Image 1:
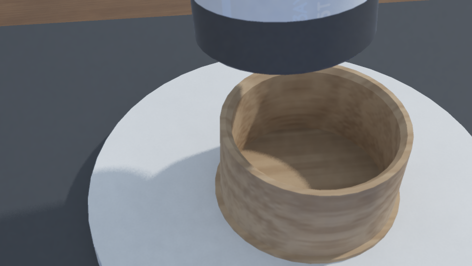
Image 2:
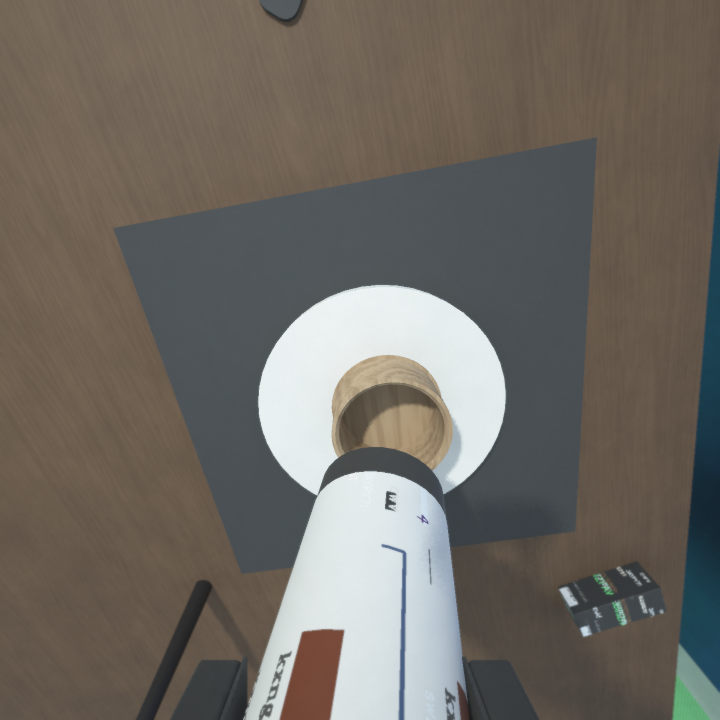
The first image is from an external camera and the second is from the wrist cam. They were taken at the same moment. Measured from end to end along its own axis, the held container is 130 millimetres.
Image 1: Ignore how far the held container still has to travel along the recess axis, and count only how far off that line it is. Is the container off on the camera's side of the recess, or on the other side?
the other side
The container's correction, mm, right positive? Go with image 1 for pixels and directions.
13.9 mm
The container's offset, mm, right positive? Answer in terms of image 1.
-13.9 mm
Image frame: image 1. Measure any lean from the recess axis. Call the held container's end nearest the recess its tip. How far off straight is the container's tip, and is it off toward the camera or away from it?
8°, toward the camera
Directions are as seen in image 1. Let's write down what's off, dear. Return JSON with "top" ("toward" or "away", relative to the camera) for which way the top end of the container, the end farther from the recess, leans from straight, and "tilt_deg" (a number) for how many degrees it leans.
{"top": "away", "tilt_deg": 8}
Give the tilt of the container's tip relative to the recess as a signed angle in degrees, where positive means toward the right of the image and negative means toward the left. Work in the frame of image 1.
+6°
